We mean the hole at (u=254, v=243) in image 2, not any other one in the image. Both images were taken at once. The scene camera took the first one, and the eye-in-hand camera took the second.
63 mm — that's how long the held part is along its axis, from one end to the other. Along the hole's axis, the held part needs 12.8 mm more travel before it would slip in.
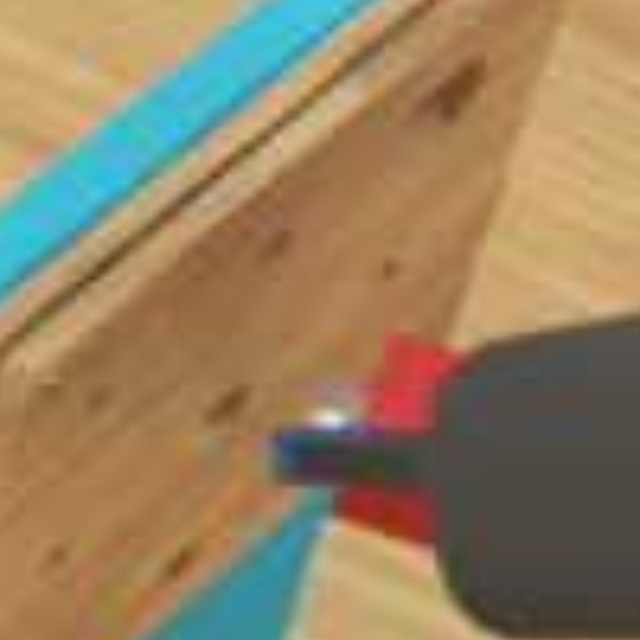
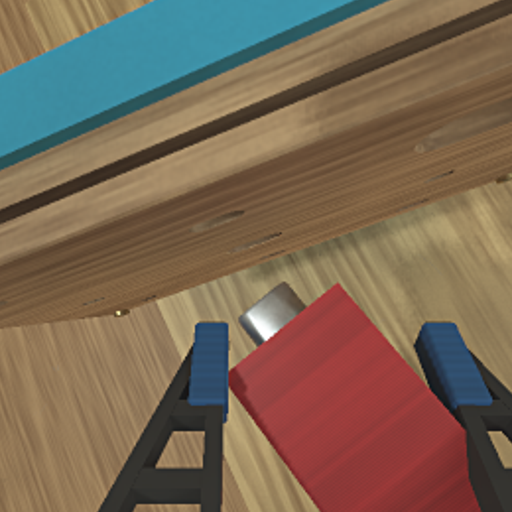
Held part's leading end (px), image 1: (313, 407)
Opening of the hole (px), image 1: (224, 413)
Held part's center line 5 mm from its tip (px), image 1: (348, 418)
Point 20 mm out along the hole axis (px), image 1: (340, 487)
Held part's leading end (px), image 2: (260, 300)
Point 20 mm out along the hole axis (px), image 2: (283, 329)
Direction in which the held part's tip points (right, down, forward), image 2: [-0.62, -0.75, 0.23]
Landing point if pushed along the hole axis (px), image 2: (240, 238)
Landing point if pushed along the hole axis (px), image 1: (238, 359)
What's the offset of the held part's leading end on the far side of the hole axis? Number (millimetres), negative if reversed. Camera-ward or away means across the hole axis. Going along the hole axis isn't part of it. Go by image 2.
-11.4
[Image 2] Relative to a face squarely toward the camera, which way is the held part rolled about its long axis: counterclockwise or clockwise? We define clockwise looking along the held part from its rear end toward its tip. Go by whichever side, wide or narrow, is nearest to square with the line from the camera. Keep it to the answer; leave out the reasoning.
Counterclockwise
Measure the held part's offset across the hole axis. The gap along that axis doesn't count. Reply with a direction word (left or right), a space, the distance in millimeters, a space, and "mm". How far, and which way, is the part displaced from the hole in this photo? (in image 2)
left 2.5 mm
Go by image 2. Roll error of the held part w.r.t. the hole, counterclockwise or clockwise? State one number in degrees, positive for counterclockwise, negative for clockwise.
-2
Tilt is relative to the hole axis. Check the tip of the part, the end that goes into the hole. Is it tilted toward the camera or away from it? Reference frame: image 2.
Away from it
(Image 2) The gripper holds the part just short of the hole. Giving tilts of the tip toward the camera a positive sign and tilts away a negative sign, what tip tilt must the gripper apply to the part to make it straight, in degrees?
+3°
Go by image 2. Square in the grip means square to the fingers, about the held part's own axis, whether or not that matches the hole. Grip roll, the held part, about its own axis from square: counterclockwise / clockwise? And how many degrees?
Counterclockwise, 14°
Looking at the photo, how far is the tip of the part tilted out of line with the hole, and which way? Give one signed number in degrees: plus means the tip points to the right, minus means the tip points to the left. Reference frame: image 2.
-20°
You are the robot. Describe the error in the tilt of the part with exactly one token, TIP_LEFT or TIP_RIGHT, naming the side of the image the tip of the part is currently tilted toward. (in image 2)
TIP_LEFT
